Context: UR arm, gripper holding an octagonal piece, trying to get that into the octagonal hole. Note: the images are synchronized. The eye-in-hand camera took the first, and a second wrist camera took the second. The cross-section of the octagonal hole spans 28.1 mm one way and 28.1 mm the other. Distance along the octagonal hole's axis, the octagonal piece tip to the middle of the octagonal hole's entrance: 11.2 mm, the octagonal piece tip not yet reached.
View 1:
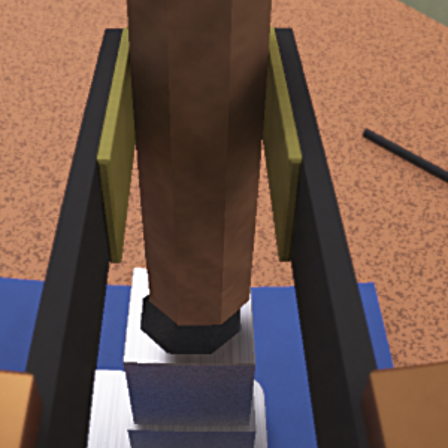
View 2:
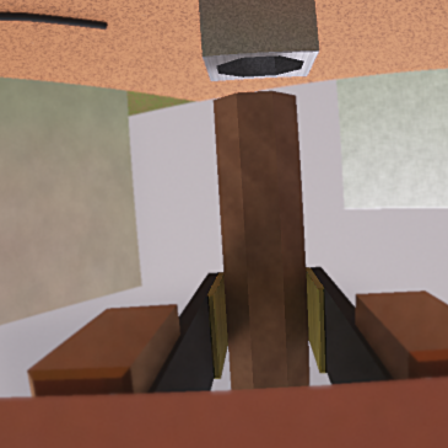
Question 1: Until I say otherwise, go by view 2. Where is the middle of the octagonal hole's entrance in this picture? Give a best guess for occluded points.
[260, 67]

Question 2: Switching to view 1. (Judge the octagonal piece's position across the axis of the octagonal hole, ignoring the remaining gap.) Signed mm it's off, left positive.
-2.6 mm

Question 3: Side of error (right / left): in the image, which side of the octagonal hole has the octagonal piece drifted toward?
Right

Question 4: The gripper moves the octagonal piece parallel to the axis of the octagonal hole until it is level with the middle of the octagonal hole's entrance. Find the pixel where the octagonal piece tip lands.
[199, 309]

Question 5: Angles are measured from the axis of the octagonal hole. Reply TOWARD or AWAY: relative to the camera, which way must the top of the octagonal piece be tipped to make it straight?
AWAY

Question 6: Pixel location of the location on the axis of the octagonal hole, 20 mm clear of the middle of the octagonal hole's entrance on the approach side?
[189, 269]

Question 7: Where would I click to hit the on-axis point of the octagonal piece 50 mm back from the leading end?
[198, 151]

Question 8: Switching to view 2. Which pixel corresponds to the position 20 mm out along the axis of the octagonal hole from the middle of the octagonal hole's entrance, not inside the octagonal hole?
[264, 125]

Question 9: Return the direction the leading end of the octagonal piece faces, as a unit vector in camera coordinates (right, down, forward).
[-0.06, -0.98, -0.19]

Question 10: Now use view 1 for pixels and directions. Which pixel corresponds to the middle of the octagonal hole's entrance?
[190, 314]

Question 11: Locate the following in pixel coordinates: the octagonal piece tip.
[199, 285]

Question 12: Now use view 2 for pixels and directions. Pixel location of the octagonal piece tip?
[254, 100]

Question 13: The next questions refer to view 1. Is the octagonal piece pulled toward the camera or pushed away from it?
pushed

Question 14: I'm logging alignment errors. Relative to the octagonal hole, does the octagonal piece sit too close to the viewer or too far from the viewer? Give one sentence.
It sits too far from the viewer.

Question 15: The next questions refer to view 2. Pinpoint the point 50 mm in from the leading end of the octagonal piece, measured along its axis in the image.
[263, 250]

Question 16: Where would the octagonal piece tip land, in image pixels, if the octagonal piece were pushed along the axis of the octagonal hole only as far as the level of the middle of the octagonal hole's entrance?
[252, 68]

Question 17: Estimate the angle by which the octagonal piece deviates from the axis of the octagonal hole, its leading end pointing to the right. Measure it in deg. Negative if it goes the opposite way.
0
